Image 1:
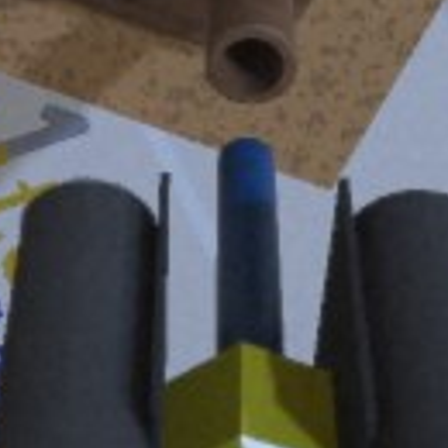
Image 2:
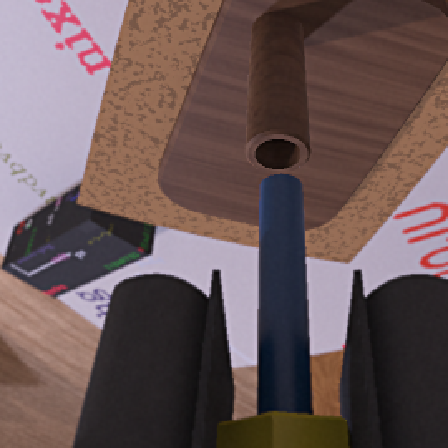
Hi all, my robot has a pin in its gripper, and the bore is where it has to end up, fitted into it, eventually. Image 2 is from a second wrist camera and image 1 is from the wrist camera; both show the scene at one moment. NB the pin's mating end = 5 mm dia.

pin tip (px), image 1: (246, 160)
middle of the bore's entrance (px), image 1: (251, 66)
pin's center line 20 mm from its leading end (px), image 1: (249, 317)
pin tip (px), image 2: (281, 187)
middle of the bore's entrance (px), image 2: (277, 154)
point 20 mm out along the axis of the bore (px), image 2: (279, 288)
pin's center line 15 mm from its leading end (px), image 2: (282, 300)
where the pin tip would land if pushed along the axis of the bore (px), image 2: (280, 132)
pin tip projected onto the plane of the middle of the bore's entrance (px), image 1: (245, 105)
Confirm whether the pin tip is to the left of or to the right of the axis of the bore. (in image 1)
left
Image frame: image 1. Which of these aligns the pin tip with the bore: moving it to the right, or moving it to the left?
right
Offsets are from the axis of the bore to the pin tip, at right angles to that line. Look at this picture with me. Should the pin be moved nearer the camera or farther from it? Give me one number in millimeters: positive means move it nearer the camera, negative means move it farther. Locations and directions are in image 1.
+4.2 mm
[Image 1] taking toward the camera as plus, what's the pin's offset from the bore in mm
-4.2 mm
